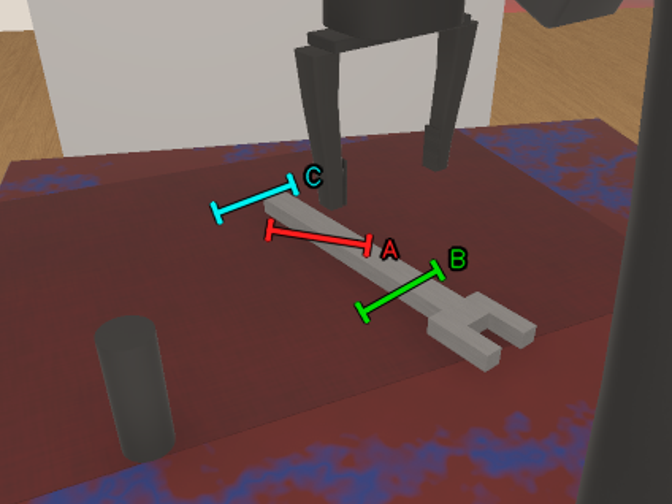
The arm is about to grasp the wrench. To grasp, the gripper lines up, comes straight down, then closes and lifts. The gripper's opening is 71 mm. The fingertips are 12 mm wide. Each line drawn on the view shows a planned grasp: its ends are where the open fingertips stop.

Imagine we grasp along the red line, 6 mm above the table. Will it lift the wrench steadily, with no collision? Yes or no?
No
